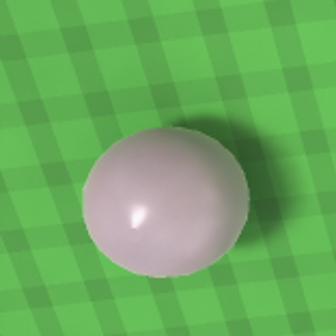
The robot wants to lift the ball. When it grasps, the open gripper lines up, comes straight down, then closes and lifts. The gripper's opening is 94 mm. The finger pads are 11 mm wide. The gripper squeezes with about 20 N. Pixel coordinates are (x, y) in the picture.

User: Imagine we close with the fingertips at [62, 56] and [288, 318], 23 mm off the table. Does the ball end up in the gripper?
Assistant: Yes
